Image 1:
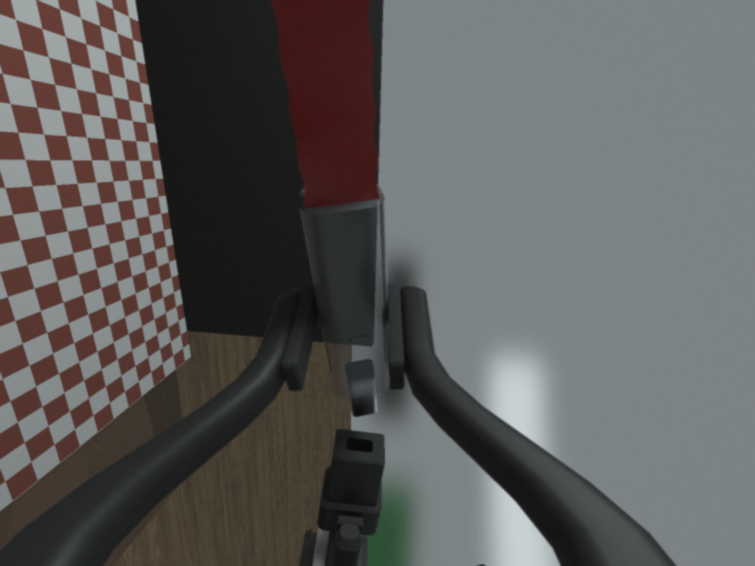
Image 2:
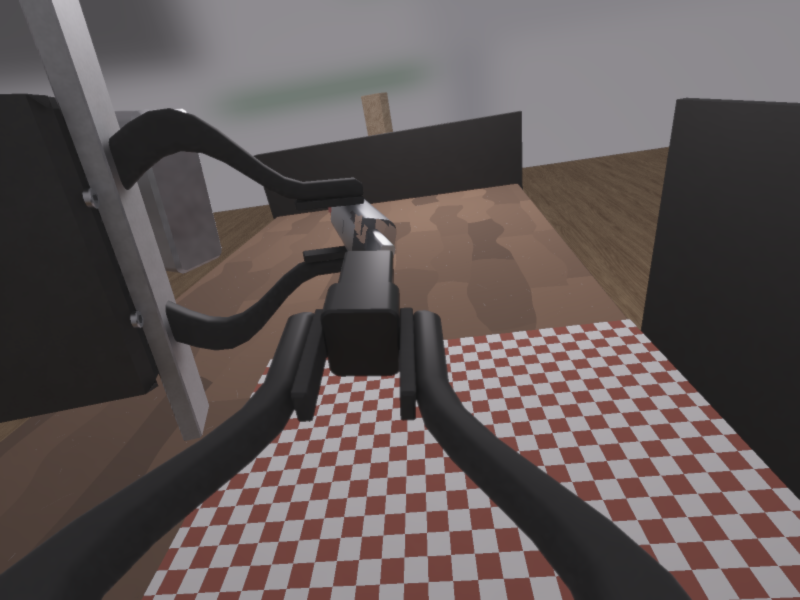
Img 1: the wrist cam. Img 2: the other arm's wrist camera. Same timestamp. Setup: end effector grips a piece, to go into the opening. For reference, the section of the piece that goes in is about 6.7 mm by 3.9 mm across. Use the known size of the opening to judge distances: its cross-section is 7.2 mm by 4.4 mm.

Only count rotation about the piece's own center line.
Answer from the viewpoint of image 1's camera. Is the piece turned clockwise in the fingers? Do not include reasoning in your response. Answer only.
No

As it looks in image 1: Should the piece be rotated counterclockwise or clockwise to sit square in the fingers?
Clockwise

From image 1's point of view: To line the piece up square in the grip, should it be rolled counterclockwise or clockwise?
Clockwise

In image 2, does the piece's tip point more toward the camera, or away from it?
Toward
